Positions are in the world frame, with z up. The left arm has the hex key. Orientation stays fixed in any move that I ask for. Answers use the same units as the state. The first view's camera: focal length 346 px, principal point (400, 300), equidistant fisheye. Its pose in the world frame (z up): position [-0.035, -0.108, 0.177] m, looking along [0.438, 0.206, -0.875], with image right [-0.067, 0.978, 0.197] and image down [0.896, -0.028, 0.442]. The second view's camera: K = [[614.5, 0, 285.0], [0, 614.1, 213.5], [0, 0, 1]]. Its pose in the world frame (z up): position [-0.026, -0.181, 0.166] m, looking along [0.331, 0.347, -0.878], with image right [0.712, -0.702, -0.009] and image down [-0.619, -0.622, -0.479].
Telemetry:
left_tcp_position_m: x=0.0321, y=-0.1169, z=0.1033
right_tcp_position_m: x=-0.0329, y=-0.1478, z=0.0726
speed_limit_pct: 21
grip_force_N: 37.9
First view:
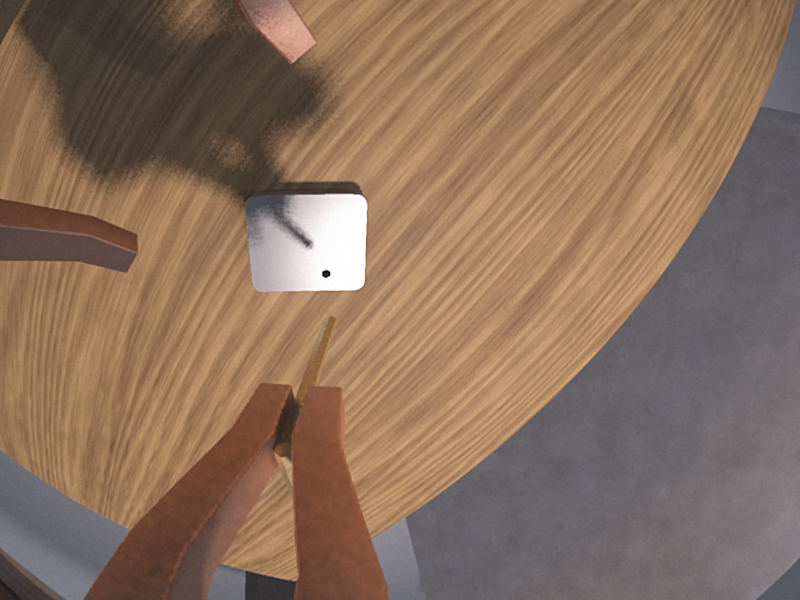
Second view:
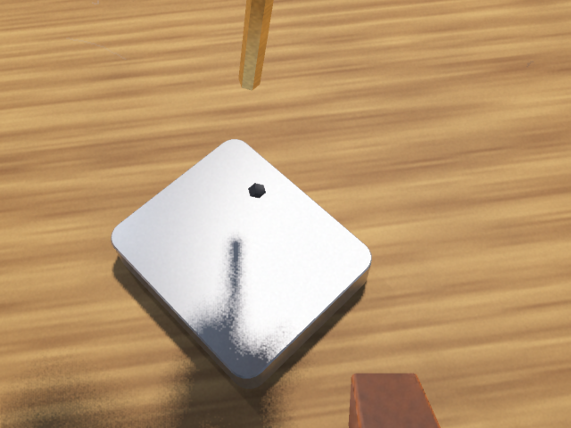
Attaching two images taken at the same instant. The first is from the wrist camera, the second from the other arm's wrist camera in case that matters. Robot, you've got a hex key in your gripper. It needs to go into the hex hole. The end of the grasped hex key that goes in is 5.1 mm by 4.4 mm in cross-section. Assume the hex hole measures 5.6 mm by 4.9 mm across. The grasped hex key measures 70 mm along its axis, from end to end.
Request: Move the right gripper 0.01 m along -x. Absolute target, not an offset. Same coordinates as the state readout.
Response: x=-0.0429, y=-0.1478, z=0.0726
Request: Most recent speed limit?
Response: 21%
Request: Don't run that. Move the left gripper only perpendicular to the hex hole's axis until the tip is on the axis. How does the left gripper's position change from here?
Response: x=-0.0021, y=-0.0017, z=0.0000
